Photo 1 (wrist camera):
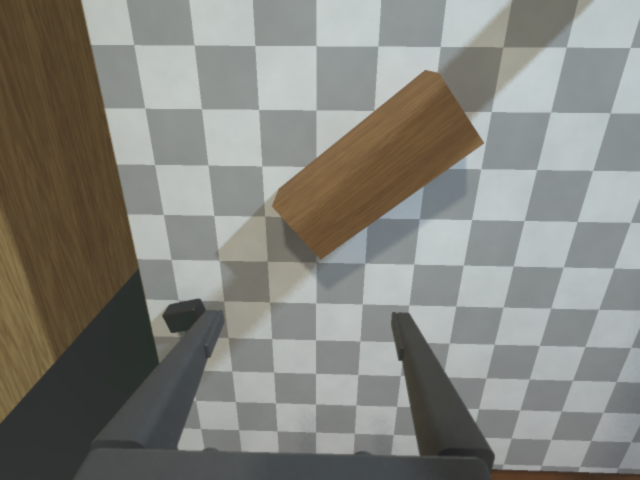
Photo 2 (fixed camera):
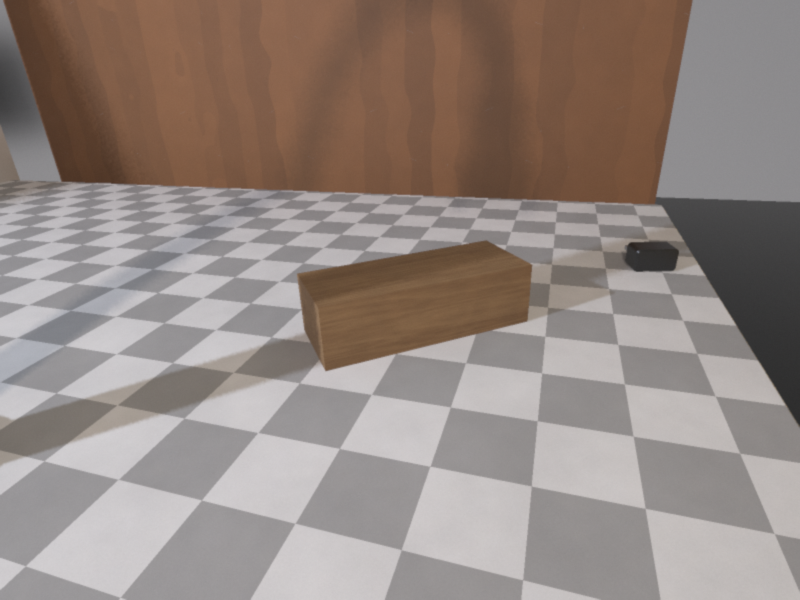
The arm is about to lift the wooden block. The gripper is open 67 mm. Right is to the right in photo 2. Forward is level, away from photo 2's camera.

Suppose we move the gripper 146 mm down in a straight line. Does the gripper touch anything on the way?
No.
